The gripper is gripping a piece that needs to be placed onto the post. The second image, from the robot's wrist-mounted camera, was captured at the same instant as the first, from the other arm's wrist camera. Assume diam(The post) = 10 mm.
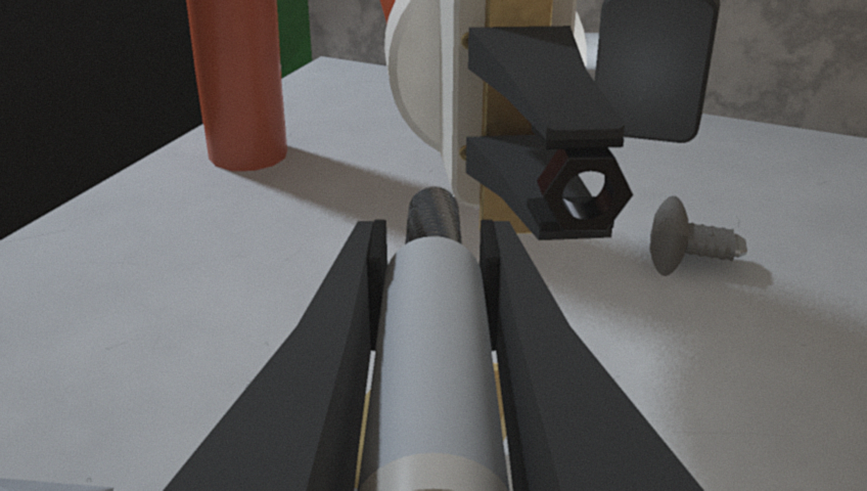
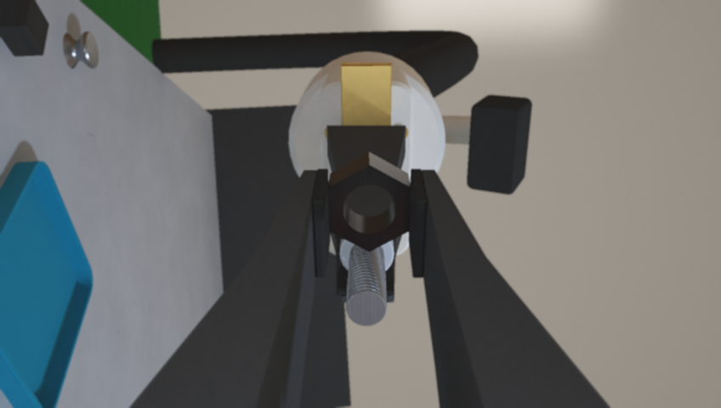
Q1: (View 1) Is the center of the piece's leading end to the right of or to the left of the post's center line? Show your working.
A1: Leading end at (588,195), post at (433,208)
Gap along the axis ≈ 5.3 mm
Pushed straight on, it lands at (593,205)
Its miss has a component of 155.6 px right
Scale that way ≈ 5.17 px/mm
Offset = 155.6 / 5.17 = 30.1 mm
Answer: Right
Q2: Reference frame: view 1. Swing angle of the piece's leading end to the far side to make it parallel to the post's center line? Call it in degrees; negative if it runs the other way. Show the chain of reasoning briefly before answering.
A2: Leading end at (588,195)
10 mm back along its center line: (578,178)
If it were straight, that would be at (579,178)
The difference has a component of 0.5 px to the near side
At about 4.33 px/mm, that's 0.5 / 4.33 = 0.1 mm
Its back end leans asin(0.1 / 10) = 1° that way, so its leading end points to the far side
Answer: -1
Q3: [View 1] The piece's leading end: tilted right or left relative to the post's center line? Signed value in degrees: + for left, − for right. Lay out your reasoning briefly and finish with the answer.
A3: Leading end at (588,195)
10 mm back along its center line: (578,178)
If it were straight, that would be at (579,178)
The difference has a component of 0.5 px left
At about 4.76 px/mm, that's 0.5 / 4.76 = 0.1 mm
Its back end leans asin(0.1 / 10) = 1° that way, so its leading end points right
Answer: -1
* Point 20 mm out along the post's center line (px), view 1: (433,173)
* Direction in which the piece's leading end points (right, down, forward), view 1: [0.01, 0.44, -0.90]
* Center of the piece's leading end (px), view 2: (369,193)
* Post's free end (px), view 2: (366,309)
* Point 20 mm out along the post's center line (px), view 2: (366,361)
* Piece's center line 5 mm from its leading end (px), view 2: (369,202)
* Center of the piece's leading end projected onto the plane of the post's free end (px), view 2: (369,185)
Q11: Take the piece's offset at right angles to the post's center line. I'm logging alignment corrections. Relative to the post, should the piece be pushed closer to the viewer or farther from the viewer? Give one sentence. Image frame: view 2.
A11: It should be pushed farther from the viewer.
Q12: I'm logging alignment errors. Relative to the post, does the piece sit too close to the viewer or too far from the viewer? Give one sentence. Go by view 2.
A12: It sits too close to the viewer.
